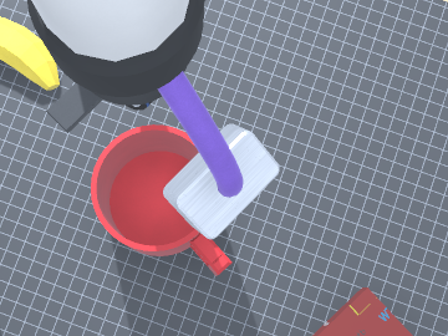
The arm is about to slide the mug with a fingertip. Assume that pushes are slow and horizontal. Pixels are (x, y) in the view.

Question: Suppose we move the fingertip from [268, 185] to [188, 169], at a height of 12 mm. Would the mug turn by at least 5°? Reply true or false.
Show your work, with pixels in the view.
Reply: In the view, it goes mostly left.
The center of mass is at [163, 202].
The push's line passes above the center of mass.
Pushing left, above the center of mass, turns it counterclockwise.
Answer: true
